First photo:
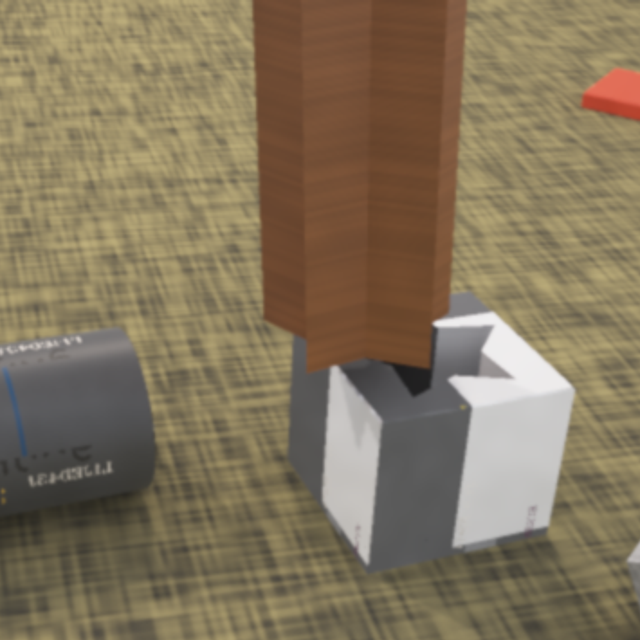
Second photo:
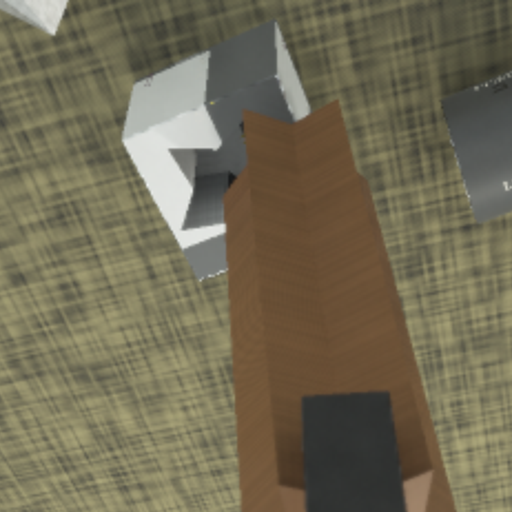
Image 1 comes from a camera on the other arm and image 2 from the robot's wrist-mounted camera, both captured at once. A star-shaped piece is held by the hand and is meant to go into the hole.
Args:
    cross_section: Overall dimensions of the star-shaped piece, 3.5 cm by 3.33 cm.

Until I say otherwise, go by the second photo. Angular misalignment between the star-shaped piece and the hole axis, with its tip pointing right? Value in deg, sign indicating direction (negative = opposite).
-3

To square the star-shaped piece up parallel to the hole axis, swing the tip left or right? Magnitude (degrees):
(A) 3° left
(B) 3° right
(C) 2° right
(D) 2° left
B

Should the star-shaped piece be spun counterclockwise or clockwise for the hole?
Counterclockwise

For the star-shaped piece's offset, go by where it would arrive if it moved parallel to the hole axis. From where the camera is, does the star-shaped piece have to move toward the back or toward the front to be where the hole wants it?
back

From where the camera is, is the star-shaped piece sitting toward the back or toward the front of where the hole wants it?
front
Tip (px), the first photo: [359, 331]
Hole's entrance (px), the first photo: [430, 350]
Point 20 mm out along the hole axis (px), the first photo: [441, 255]
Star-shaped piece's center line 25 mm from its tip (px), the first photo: [361, 201]
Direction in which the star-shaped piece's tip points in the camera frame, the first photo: [0.00, 0.80, 0.60]
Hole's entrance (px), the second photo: [234, 186]
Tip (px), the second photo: [294, 166]
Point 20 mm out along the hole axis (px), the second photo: [232, 227]
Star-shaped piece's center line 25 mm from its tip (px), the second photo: [303, 220]
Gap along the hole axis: 0.0085 m
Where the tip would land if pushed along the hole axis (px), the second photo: [293, 149]
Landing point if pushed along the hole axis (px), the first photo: [356, 371]

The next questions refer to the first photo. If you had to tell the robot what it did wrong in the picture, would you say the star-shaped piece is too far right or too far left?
I'd say it's too far left.

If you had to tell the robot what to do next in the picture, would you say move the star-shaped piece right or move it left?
I'd say move it right.
